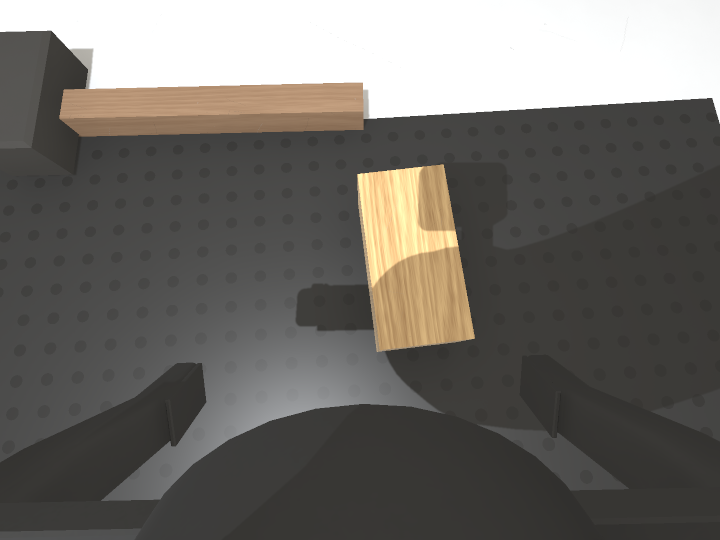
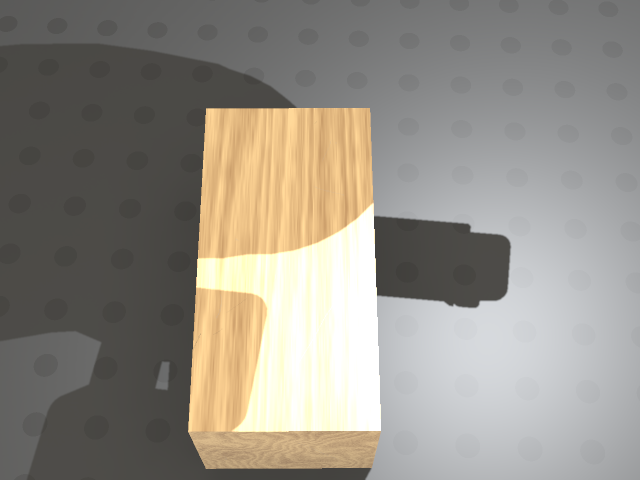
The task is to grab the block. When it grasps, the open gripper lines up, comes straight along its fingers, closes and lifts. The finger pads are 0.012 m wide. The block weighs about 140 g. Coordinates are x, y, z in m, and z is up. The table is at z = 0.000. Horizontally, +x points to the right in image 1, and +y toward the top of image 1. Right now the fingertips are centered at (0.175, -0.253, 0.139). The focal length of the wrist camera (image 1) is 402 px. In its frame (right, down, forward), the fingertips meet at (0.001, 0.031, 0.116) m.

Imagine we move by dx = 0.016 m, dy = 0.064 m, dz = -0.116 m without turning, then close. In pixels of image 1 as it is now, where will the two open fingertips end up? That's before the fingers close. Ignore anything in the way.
(314, 262) and (464, 258)

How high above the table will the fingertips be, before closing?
0.023 m

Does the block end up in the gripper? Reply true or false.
true

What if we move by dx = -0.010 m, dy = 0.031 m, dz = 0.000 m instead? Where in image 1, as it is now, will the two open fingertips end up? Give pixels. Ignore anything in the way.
(179, 276) and (477, 270)

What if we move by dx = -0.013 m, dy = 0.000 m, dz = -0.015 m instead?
(183, 379) and (462, 373)

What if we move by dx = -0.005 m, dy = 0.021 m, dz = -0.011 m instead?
(205, 314) and (485, 308)

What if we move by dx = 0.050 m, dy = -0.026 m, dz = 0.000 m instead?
(380, 482) and (713, 474)

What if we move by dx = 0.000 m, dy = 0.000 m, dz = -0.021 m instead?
(227, 379) and (497, 373)

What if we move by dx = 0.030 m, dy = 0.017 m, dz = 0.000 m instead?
(308, 322) and (615, 315)

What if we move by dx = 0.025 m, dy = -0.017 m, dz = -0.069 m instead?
(315, 413) and (519, 408)
